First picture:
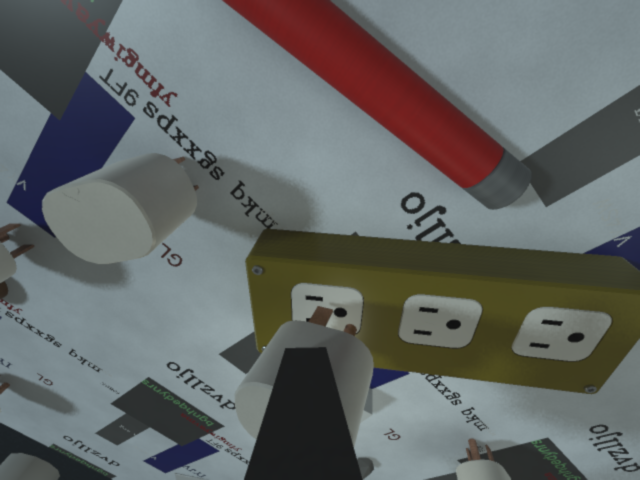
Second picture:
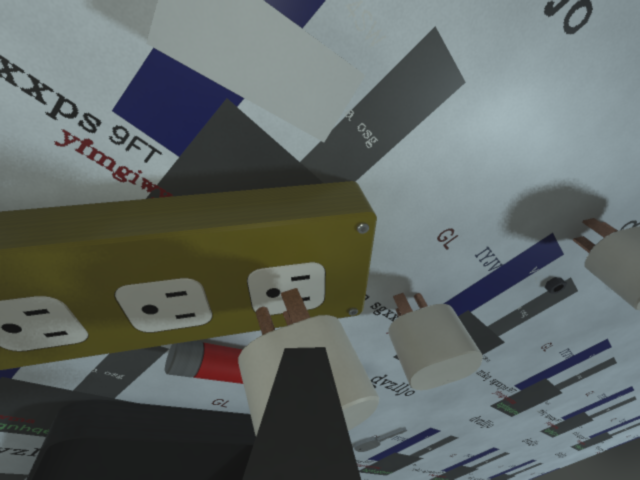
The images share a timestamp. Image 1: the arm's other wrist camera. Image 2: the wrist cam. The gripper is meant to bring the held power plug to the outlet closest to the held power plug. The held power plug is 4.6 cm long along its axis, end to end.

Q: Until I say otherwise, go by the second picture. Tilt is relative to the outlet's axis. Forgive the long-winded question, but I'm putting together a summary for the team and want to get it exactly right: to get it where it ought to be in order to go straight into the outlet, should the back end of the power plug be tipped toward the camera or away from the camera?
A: Toward

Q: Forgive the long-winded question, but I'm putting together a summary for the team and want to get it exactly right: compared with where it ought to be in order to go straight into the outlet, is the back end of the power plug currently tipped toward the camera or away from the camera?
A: Away

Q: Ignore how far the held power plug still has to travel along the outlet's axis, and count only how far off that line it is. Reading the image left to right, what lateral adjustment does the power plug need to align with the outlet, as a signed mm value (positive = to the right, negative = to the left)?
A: +5.1 mm

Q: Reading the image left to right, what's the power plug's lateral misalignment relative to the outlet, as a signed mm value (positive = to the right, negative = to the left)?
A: -5.1 mm

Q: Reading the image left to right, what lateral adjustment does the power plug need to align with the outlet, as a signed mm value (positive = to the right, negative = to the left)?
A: +5.1 mm

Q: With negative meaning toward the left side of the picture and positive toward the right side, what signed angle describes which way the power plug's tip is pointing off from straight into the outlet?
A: -12°

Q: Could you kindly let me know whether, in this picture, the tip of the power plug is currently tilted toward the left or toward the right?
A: The tip is tilted toward the left.
